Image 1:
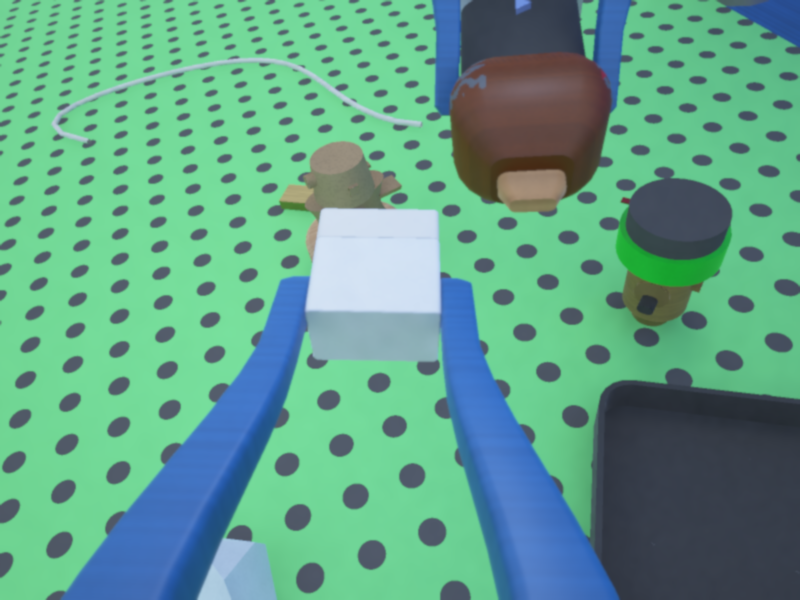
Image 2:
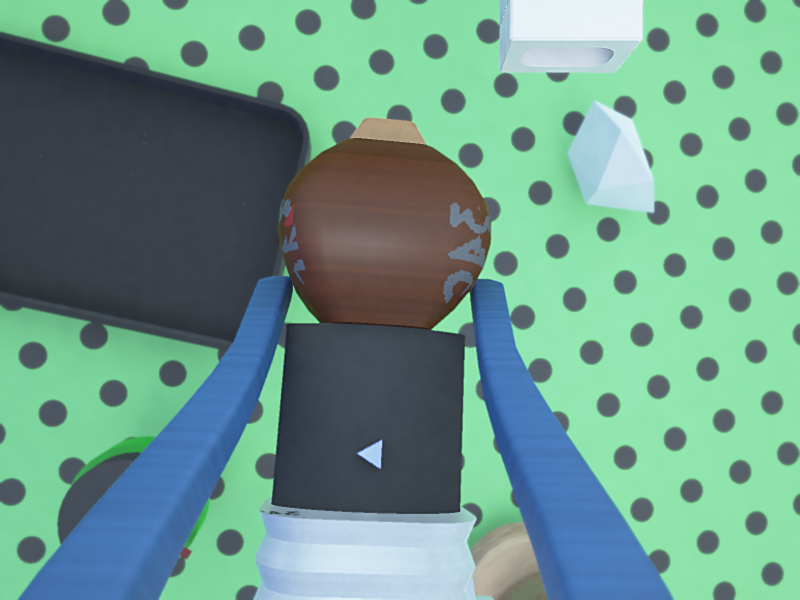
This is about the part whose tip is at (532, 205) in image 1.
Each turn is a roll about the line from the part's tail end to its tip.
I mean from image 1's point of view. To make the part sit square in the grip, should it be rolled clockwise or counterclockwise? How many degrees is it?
7° clockwise
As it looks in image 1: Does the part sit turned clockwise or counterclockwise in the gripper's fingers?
counterclockwise
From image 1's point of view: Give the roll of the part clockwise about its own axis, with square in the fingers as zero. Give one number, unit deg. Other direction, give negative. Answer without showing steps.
-7
